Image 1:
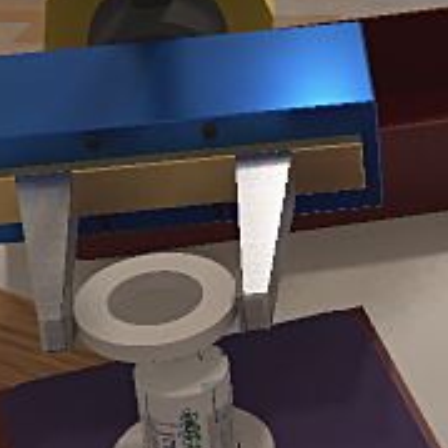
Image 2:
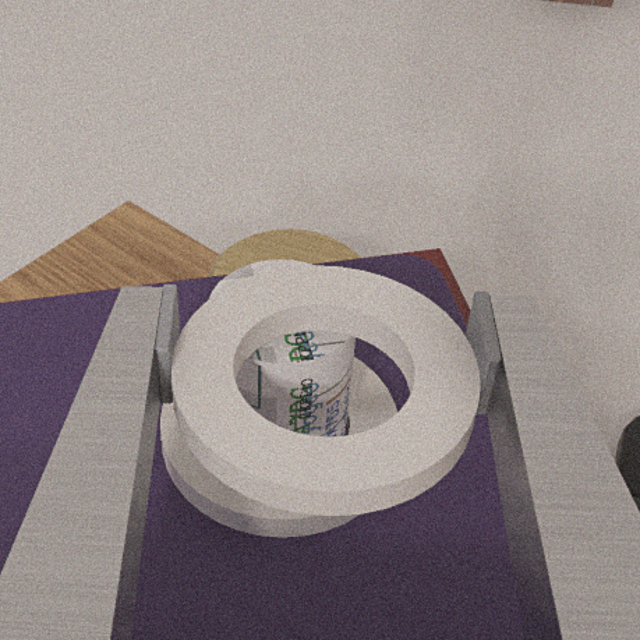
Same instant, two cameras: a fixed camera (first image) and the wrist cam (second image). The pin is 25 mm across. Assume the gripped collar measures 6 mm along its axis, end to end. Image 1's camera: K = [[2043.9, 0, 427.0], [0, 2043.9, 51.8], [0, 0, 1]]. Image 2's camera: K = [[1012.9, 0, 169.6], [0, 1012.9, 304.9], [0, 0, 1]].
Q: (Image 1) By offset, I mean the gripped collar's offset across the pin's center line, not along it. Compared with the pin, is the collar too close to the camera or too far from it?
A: Too far
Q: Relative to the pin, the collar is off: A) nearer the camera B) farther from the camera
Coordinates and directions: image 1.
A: B
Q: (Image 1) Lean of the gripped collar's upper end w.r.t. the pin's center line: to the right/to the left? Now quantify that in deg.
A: 0.0 degrees
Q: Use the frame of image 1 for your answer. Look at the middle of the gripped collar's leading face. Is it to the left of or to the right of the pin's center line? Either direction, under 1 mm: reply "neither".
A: Left
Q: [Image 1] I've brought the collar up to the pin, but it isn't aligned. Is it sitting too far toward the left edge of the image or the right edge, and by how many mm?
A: The left edge, 4 mm
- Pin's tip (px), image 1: (181, 368)
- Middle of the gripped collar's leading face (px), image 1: (157, 315)
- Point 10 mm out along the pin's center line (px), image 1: (177, 336)
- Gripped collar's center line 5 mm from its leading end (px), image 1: (155, 299)
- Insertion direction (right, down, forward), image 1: [0.05, 0.89, 0.46]
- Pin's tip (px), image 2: (282, 308)
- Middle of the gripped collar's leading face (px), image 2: (321, 392)
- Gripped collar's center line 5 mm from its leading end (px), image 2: (322, 369)
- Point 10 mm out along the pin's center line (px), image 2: (283, 263)
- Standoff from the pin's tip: 3 mm
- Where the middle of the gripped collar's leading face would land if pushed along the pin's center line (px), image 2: (320, 406)
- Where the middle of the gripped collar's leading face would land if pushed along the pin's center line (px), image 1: (158, 324)
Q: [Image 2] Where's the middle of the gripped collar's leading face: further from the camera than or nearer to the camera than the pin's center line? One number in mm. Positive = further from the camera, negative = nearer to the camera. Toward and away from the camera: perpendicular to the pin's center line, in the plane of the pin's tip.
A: -21
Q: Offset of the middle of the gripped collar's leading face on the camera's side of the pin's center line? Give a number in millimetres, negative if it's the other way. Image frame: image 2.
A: 21
